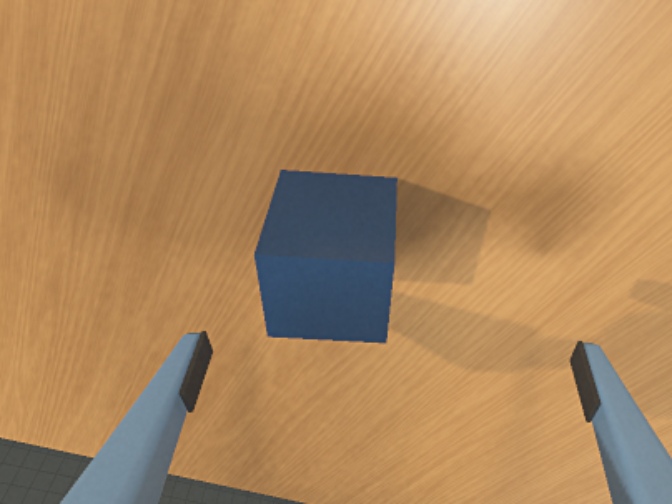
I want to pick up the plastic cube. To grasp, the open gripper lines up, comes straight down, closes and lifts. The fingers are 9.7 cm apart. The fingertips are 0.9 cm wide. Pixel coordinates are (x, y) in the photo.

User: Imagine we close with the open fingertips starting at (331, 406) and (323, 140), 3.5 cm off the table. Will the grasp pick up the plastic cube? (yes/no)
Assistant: no
